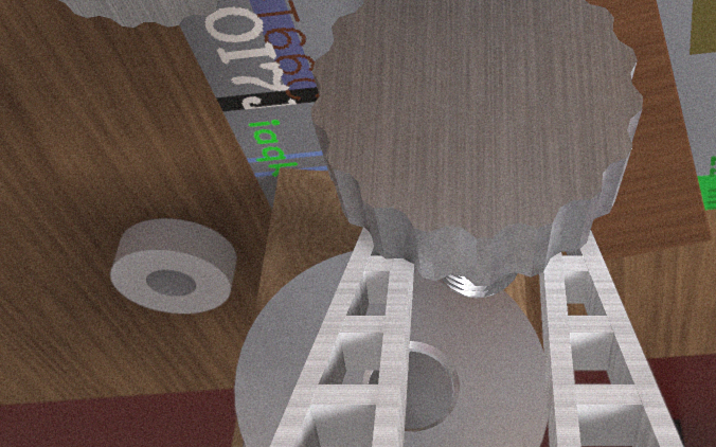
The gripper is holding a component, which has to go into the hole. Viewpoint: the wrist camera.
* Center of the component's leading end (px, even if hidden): (476, 254)
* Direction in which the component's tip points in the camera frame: [0.00, 0.48, 0.88]
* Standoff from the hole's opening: 45.4 mm
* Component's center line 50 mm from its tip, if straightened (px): (516, 86)
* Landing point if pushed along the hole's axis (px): (451, 359)
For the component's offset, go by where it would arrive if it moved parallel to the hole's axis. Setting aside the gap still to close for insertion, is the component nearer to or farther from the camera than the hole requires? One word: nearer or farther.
farther
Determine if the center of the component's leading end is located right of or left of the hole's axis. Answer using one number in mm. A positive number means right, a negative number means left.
8.2
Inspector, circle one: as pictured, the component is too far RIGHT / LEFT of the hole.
Right
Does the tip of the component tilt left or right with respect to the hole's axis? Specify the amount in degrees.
Right, 6 deg
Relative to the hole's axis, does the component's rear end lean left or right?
Left
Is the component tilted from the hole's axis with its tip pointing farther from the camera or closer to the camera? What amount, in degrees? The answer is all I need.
Farther, 14 deg
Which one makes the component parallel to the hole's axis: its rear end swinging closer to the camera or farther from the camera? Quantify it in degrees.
Farther, 14 deg
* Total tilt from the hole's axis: 15 deg
